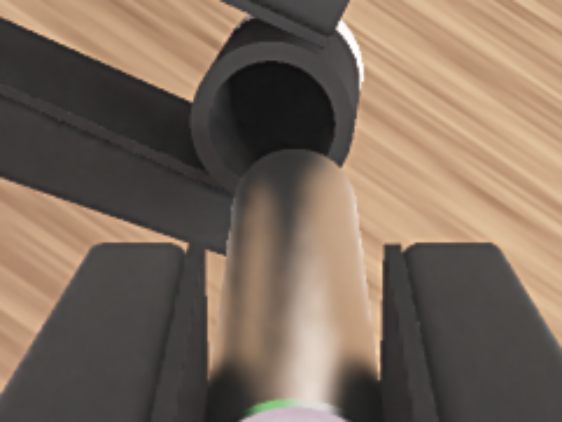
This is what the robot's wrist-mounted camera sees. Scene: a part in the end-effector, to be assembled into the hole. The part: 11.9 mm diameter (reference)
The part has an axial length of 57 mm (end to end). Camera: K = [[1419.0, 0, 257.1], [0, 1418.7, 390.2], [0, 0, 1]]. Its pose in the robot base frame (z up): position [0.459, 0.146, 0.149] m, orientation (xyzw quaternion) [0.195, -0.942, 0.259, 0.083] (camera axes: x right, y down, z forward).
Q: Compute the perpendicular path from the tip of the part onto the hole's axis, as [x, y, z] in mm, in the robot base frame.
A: [5.2, -2.4, 3.8]

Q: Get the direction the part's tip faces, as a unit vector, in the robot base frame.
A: [0.10, -0.81, -0.58]

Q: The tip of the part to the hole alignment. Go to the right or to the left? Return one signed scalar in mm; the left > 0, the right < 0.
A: 4.6

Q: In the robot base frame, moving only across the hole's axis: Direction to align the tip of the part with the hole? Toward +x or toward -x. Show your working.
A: Move to the right ≈ -4.6 mm, along [-0.99, -0.09, 0.08]
Move further from the camera ≈ -5.1 mm, along [-0.12, 0.55, -0.83]
x: -4.6 × -0.99 + -5.1 × -0.12 = 5.2 mm
Final answer: +x

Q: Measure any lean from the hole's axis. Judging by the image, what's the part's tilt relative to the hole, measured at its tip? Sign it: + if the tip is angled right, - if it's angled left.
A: -4°

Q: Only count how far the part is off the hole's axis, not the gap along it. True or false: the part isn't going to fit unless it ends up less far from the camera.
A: True

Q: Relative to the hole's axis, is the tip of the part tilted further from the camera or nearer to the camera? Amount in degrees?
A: 1 deg further

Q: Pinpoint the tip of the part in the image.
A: (294,209)

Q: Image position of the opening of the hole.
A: (271,124)

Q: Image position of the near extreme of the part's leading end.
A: (312,151)

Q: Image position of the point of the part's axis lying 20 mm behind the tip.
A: (294,280)

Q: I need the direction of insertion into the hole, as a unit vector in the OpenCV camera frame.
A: [0.10, -0.42, 0.90]

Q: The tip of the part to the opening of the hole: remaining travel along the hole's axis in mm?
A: Hard to tell when looking along the axis: probably 5 to 20 mm. A side view would settle it.

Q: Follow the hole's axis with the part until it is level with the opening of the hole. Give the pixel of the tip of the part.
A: (300,185)
